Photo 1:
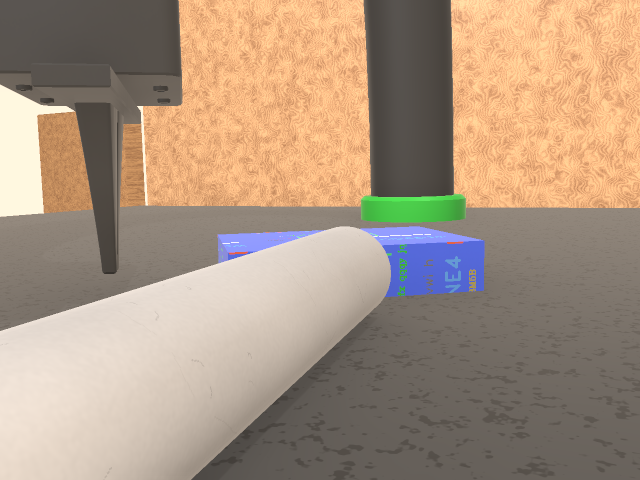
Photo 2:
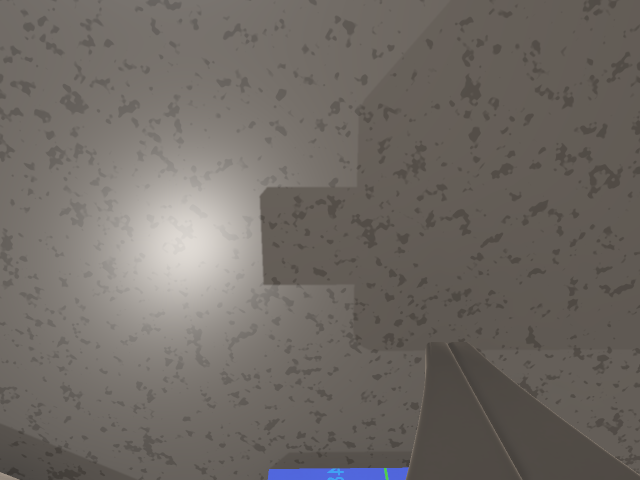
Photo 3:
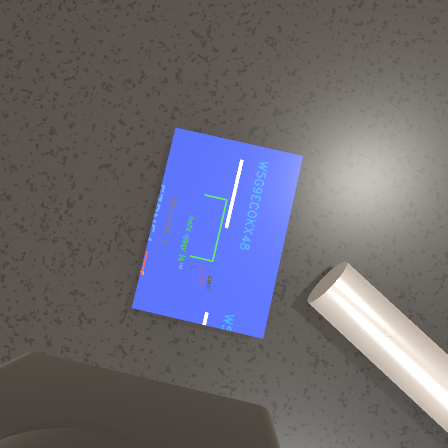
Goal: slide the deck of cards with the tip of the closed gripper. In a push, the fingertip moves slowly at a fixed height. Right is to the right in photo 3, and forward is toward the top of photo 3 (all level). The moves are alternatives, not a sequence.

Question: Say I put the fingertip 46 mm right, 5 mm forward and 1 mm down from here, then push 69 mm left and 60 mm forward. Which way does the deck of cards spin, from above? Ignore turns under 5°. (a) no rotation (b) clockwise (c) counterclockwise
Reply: b

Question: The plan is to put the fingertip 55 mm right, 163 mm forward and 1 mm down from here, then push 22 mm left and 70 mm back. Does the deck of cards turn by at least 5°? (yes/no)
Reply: no

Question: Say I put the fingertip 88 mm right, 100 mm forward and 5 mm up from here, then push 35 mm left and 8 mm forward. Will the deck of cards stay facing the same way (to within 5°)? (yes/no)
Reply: no

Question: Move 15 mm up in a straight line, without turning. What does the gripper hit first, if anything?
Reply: Nothing

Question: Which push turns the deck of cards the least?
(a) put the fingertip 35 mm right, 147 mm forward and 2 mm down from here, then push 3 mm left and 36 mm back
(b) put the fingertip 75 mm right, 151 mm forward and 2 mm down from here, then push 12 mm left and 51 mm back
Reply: (a)

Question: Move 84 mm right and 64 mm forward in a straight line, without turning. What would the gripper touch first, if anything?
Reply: The deck of cards

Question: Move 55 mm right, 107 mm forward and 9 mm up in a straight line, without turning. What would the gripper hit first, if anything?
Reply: The deck of cards

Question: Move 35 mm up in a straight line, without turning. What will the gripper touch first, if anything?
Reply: Nothing
